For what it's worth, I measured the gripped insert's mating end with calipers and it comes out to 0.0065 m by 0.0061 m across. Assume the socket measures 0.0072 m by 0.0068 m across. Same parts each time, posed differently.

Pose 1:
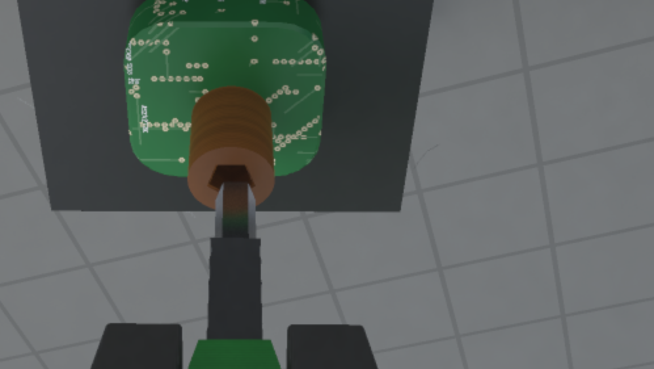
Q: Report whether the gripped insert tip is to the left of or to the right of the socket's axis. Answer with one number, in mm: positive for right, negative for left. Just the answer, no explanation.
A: 1
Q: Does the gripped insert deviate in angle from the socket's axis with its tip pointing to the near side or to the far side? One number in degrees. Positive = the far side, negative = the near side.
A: 0
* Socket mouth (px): x=231, y=180
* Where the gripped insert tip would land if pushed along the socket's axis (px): x=235, y=186
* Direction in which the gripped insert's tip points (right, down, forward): [0.00, -0.58, 0.81]

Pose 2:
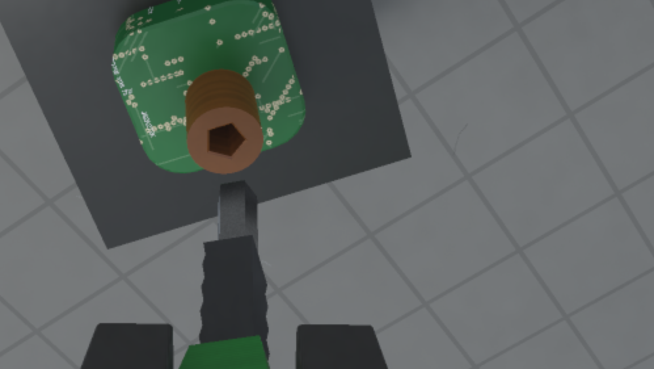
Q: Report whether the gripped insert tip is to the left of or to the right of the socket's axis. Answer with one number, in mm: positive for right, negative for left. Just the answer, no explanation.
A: 1
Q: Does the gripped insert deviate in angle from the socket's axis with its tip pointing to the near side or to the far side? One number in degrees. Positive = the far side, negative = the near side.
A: -9
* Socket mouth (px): x=225, y=141
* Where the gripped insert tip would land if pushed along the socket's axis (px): x=227, y=127
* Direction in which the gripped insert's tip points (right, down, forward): [0.00, -0.58, 0.81]

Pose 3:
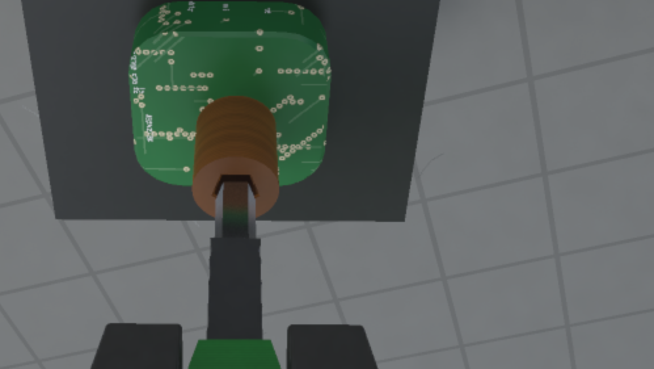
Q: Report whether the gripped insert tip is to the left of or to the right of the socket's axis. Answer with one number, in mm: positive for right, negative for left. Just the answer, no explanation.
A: 0
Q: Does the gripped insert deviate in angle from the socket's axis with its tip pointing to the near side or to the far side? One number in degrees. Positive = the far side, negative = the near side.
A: 0
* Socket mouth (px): x=235, y=189
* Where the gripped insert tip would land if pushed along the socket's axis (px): x=235, y=189
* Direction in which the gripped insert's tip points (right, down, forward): [0.00, -0.58, 0.81]

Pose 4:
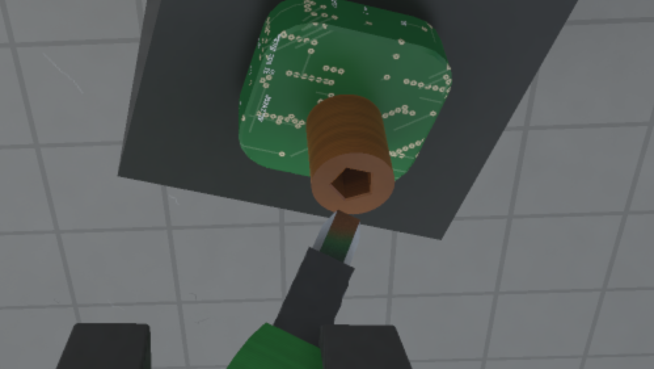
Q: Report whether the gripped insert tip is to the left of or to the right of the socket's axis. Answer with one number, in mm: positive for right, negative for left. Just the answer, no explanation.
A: -2
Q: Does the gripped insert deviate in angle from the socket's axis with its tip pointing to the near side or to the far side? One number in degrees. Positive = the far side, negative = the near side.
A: 13
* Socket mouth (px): x=352, y=184
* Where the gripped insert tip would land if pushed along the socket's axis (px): x=339, y=189
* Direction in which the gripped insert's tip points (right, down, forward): [0.34, -0.42, 0.84]

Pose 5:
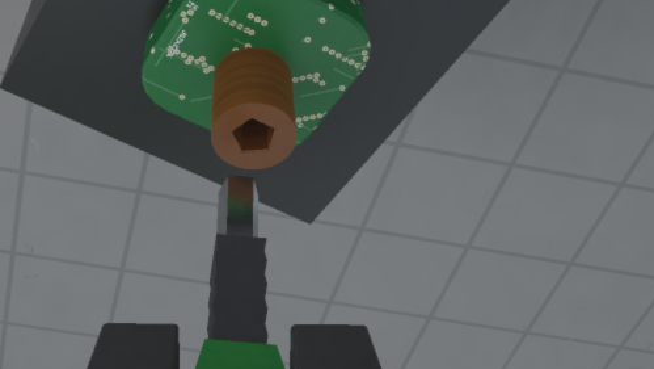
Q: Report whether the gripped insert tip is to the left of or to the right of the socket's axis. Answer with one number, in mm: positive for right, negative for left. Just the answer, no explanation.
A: -2
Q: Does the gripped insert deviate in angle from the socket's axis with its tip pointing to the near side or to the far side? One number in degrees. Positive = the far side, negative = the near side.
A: -2
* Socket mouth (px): x=253, y=137
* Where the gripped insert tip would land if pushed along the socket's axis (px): x=239, y=156
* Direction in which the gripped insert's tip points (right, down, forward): [0.02, -0.62, 0.79]

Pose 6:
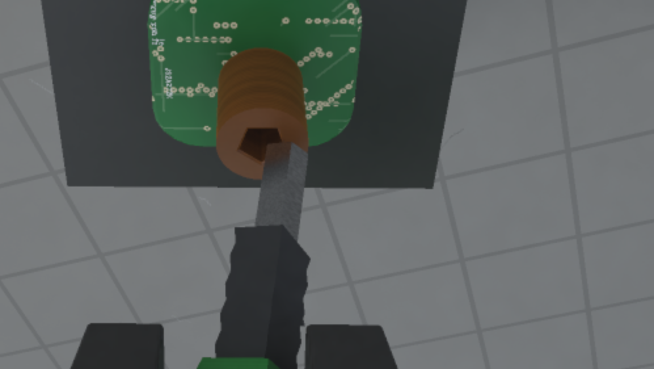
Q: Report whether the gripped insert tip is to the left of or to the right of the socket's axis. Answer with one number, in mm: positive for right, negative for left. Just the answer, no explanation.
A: 4
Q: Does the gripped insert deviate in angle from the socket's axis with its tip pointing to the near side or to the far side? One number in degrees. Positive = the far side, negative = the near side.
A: -19
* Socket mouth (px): x=262, y=144
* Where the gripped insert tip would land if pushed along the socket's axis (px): x=285, y=144
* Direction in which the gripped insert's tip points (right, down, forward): [0.15, -0.81, 0.56]

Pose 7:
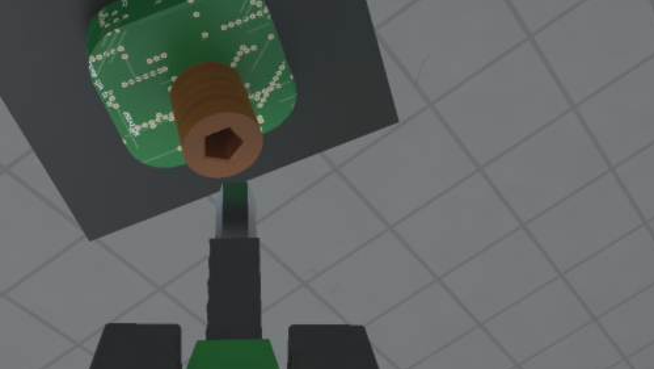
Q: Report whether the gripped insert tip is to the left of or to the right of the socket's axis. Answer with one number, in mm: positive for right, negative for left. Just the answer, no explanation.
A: 0
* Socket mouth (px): x=223, y=145
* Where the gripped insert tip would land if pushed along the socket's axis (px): x=221, y=146
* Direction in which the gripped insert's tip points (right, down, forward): [0.00, -0.58, 0.81]

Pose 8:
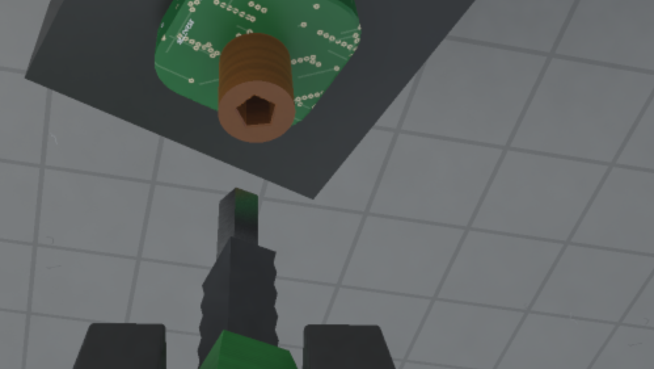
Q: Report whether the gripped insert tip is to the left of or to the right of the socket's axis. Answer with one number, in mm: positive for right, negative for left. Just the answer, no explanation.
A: -3
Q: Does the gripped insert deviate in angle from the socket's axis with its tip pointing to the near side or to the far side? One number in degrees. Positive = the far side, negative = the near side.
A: 3
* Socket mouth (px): x=256, y=112
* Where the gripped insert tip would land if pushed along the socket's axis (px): x=239, y=117
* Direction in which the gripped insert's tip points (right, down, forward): [0.02, -0.54, 0.84]
